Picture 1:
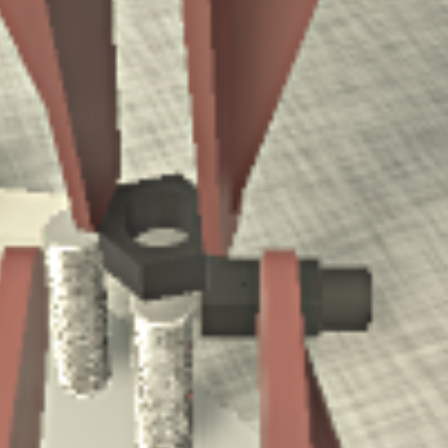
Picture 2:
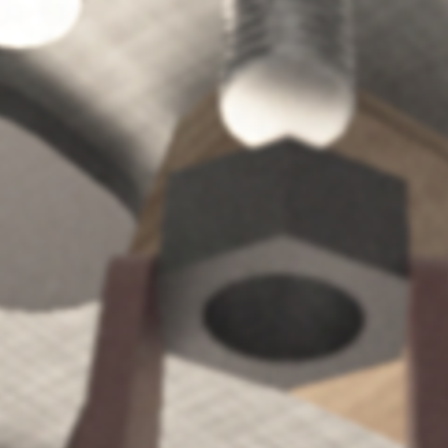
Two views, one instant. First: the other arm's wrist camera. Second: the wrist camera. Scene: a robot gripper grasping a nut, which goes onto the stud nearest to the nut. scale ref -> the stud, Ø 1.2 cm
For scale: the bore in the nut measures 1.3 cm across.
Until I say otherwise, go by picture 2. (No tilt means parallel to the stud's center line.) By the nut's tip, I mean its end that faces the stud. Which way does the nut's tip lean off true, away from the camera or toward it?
Toward
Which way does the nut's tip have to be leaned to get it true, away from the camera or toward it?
Away
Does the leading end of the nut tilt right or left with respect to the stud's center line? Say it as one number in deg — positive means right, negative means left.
1
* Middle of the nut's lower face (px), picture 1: (163, 255)
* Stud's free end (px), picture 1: (162, 301)
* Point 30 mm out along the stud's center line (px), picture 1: (161, 183)
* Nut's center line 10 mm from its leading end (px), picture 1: (160, 218)
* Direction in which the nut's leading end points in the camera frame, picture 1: [0.02, 0.69, 0.73]
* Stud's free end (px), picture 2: (287, 108)
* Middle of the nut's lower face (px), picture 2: (288, 215)
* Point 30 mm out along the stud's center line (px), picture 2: (283, 396)
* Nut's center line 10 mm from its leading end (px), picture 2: (283, 317)
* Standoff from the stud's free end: 12 mm
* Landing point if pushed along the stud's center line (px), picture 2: (289, 108)
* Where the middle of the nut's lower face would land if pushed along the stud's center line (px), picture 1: (163, 301)
